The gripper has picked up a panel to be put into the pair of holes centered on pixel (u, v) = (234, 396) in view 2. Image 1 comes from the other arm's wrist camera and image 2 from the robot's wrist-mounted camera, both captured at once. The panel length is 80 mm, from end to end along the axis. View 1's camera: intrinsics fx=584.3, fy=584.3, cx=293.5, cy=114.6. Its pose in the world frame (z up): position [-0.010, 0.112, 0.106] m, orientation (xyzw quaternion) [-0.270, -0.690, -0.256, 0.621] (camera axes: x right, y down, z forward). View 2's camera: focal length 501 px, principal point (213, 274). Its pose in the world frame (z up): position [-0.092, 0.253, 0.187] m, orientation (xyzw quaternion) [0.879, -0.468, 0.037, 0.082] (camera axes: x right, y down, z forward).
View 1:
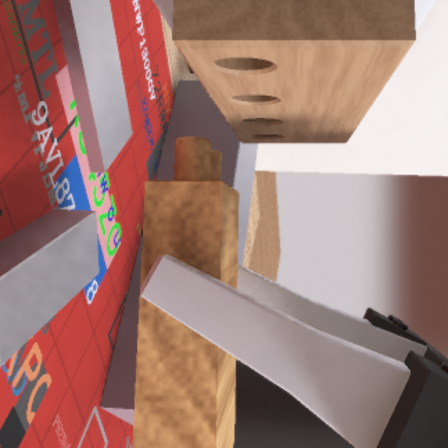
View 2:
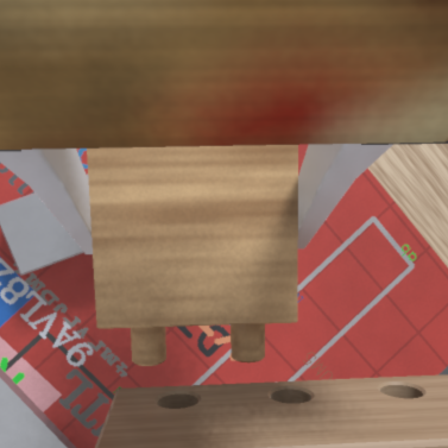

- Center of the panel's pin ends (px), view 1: (200, 145)
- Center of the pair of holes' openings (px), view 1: (264, 130)
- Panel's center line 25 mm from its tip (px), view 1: (197, 242)
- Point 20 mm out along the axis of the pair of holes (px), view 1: (263, 210)
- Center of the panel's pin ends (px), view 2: (198, 359)
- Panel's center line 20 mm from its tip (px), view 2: (196, 280)
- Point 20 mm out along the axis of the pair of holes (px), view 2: (232, 306)
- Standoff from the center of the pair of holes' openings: 3.0 mm
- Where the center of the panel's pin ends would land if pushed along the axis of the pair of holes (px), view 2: (199, 371)
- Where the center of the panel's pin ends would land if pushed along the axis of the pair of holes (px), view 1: (200, 134)

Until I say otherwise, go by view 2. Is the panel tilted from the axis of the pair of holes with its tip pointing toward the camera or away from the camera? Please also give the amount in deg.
0°

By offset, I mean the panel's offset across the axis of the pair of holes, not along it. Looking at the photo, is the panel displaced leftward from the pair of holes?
Yes

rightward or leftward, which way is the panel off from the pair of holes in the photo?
leftward

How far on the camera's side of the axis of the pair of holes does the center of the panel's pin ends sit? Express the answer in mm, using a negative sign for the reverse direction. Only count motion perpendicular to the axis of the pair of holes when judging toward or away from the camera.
-16.8

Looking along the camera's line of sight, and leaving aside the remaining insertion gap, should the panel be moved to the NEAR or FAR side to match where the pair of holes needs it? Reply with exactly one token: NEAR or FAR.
NEAR
